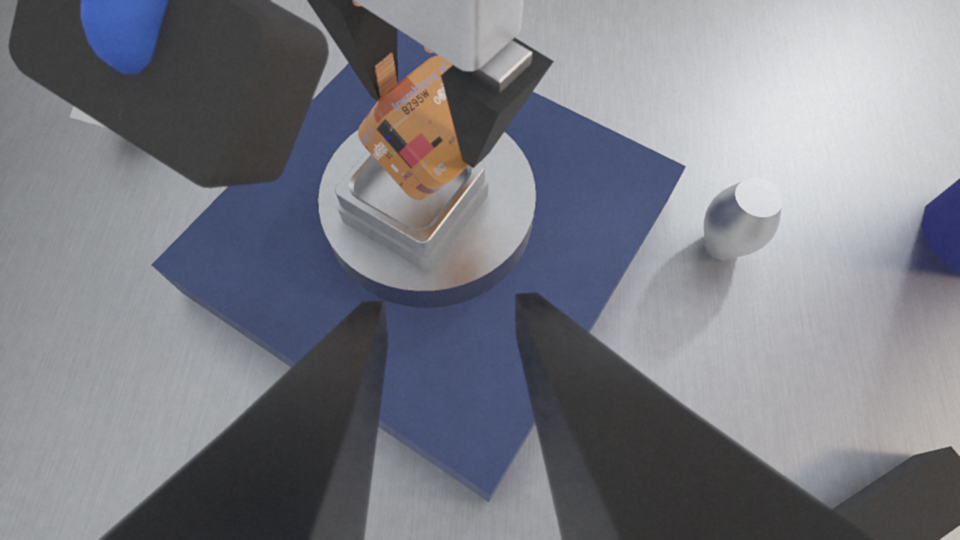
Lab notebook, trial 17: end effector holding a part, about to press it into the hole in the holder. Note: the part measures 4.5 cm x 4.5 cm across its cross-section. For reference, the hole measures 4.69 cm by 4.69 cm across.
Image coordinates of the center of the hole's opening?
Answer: (410, 176)
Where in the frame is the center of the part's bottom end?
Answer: (416, 142)
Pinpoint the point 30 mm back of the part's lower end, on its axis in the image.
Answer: (440, 119)
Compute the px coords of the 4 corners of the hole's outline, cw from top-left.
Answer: (400, 125), (474, 165), (422, 232), (345, 188)
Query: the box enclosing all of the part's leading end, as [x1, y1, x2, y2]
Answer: [353, 82, 474, 204]
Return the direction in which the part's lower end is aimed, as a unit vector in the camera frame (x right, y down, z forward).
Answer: [-0.44, 0.15, 0.88]
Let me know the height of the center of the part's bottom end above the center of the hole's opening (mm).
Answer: 23.8 mm
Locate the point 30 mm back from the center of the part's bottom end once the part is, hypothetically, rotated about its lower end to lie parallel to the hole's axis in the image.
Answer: (410, 99)
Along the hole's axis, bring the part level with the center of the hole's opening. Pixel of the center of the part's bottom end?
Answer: (420, 171)
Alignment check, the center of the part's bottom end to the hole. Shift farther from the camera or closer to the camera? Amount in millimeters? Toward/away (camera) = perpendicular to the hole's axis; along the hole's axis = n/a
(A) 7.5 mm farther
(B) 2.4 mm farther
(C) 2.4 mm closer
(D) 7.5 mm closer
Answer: C
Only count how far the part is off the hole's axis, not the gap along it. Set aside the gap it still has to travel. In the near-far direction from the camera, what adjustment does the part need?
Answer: Move it nearer the camera.
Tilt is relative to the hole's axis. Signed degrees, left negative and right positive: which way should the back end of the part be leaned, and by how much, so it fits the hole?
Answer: -22.8°
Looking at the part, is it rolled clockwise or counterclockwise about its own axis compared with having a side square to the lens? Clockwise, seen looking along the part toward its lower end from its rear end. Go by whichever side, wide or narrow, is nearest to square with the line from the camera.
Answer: Clockwise
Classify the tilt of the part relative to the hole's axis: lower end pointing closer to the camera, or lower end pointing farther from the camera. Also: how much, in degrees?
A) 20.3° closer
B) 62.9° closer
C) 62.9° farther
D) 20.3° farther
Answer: D
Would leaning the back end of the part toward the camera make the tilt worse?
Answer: Yes
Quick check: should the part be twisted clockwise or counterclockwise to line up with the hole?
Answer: counterclockwise
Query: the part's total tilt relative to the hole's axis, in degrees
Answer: 30.1°
